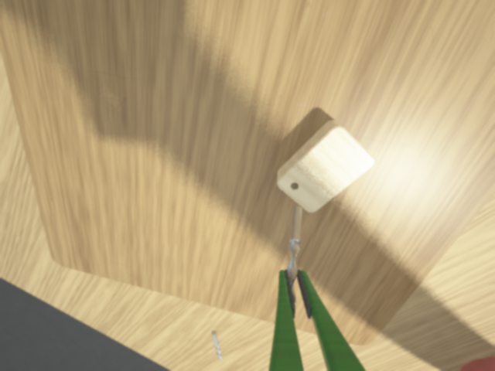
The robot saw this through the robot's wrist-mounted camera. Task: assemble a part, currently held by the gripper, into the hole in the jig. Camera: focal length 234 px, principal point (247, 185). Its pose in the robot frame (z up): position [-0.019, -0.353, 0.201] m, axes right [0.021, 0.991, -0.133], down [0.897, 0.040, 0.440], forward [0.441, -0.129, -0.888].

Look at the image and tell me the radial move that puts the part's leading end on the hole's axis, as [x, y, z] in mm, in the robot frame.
[3.8, 0.1, 0.0]
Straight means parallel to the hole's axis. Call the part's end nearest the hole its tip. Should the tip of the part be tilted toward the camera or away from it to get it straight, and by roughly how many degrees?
Away from the camera, 12°
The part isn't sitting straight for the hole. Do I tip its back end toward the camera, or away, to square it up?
Toward
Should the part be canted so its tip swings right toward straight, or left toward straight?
Left
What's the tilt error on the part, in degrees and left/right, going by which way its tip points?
8° right
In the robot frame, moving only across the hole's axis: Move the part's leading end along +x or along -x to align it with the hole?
+x
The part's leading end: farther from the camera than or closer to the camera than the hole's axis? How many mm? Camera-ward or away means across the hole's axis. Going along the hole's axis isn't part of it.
closer, 3.7 mm
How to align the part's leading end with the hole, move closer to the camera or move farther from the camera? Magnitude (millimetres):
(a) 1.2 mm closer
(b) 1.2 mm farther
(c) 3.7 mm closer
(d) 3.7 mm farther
d
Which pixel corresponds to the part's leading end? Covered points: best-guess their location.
(297, 208)
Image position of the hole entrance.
(294, 186)
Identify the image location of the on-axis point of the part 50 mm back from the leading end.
(291, 277)
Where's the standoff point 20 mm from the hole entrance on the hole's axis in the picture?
(295, 198)
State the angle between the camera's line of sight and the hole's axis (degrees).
26°
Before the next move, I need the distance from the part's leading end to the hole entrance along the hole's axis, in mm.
41.1 mm
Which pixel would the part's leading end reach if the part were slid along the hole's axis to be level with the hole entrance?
(294, 182)
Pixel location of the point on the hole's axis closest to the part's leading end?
(297, 213)
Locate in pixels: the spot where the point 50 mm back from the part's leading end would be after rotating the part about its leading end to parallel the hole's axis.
(304, 264)
